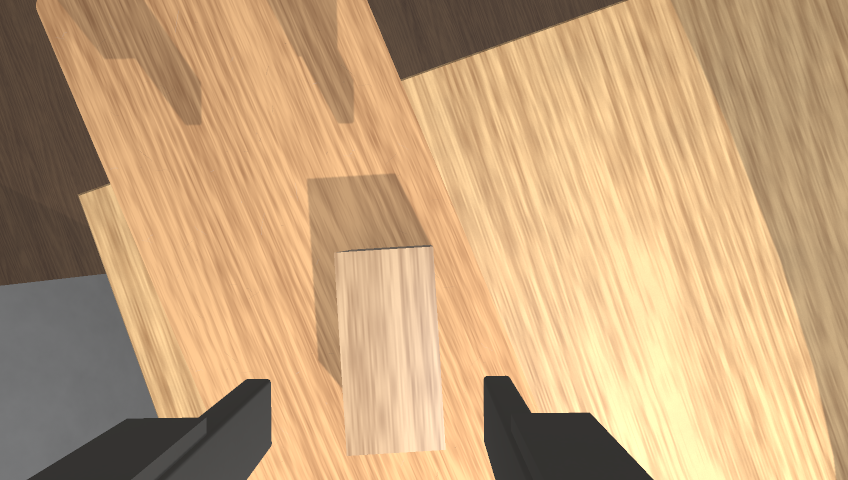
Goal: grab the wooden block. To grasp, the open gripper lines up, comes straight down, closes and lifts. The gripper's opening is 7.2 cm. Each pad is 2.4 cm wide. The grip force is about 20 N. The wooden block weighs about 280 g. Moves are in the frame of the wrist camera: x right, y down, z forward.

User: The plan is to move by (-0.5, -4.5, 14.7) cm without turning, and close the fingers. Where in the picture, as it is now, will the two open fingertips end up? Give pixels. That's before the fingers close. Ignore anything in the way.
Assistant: (341, 260) and (446, 259)

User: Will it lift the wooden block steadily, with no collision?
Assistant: Yes

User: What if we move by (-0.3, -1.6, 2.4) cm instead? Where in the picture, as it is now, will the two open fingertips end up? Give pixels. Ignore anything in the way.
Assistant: (287, 347) and (467, 345)

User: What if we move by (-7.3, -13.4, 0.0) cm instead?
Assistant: (59, 21) and (269, 19)

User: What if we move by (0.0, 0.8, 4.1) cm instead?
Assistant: (305, 391) and (470, 389)

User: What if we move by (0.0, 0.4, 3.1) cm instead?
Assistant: (299, 391) and (472, 389)
